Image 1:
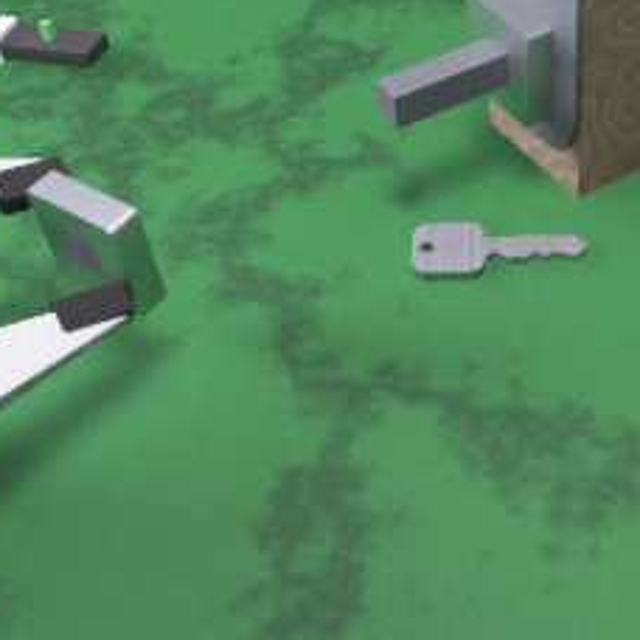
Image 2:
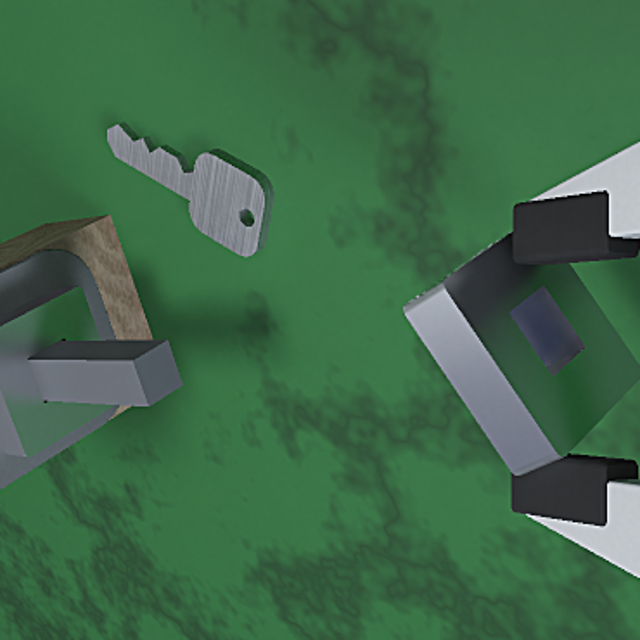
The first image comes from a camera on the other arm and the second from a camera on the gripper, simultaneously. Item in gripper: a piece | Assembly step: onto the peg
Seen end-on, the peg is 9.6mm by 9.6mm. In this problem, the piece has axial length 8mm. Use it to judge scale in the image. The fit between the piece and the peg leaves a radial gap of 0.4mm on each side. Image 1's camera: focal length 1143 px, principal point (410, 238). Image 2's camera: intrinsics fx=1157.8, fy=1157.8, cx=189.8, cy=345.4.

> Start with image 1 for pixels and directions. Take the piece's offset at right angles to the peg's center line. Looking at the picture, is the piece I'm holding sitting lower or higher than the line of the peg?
lower

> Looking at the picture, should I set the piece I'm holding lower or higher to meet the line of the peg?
higher

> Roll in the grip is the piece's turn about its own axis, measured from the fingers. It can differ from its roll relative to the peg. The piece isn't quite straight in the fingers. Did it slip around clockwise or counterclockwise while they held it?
It slipped around counterclockwise, 26 degrees.

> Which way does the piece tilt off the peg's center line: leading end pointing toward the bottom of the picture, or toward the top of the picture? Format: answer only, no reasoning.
up

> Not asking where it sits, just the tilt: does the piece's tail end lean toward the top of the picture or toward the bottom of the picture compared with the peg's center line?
down

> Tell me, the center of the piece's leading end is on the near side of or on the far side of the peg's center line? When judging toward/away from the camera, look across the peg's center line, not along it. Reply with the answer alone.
near side

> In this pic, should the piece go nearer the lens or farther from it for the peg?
Farther

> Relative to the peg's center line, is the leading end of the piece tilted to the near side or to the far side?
far side

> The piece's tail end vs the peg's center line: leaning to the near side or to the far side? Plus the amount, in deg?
18° to the near side
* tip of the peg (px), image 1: (386, 105)
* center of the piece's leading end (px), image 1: (111, 233)
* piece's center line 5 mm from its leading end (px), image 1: (95, 246)
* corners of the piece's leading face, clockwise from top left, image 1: (51, 167), (137, 208), (169, 297), (87, 254)
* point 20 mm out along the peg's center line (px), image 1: (315, 133)
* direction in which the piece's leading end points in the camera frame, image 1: [0.57, -0.61, 0.55]
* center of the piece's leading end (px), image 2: (504, 353)
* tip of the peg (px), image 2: (158, 373)
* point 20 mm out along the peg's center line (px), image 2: (231, 375)
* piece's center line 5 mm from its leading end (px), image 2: (530, 339)
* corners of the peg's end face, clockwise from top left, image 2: (132, 360), (167, 339), (183, 385), (148, 406)
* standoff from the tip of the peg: 75.1 mm
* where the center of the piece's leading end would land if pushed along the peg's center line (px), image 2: (161, 351)
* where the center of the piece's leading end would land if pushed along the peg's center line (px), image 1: (393, 119)

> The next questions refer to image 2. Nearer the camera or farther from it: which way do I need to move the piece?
Nearer the camera.

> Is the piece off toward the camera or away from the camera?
away from the camera
